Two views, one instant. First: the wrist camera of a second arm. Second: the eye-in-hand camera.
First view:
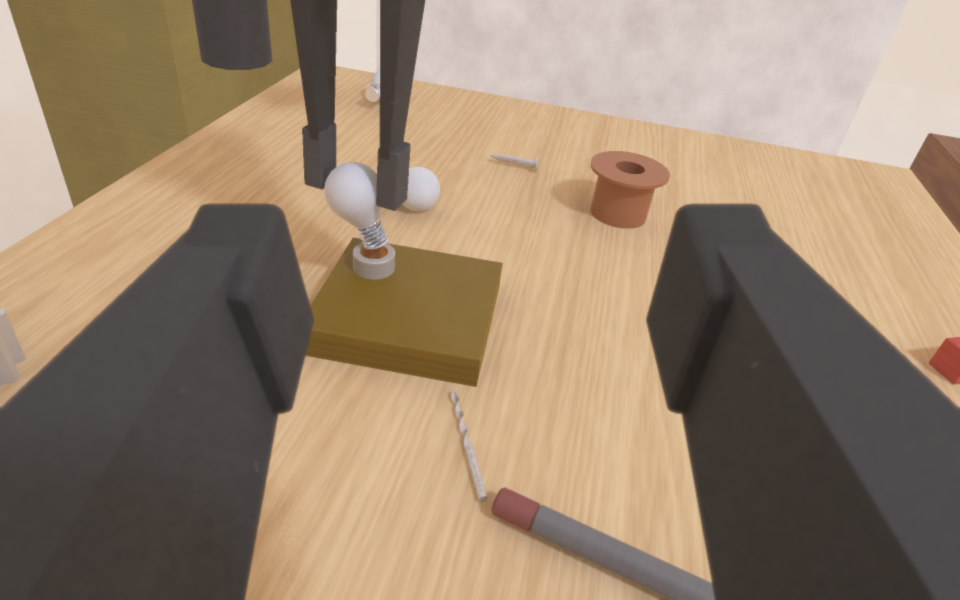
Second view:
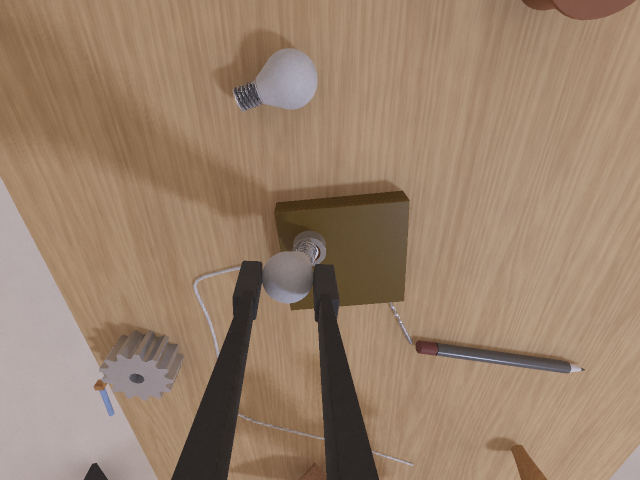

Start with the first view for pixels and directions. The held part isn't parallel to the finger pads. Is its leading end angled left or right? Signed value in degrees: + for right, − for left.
25
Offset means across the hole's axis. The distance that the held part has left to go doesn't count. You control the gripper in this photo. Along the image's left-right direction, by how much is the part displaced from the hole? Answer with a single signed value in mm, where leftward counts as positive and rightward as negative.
-1.3 mm
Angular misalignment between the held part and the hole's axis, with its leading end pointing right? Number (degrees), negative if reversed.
22
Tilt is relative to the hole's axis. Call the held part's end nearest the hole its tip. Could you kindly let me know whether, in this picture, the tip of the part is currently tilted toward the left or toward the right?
The tip is tilted toward the right.
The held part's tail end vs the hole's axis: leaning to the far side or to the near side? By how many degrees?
Far side, 8 degrees
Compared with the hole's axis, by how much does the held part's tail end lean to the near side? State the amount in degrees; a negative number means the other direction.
-8
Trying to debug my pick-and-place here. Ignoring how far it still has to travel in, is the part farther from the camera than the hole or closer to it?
Farther
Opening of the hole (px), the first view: [374, 251]
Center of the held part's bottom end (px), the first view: [376, 243]
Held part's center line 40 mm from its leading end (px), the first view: [342, 165]
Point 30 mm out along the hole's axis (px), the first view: [374, 193]
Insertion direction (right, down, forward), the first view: [-0.10, 0.80, 0.60]
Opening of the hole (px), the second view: [309, 252]
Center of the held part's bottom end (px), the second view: [309, 250]
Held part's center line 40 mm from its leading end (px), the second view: [275, 292]
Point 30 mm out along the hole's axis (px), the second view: [309, 284]
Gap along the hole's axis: 2.3 mm
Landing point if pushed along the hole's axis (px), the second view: [309, 247]
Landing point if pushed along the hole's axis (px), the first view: [376, 247]
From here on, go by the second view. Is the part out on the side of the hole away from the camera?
No
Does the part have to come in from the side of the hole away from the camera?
No
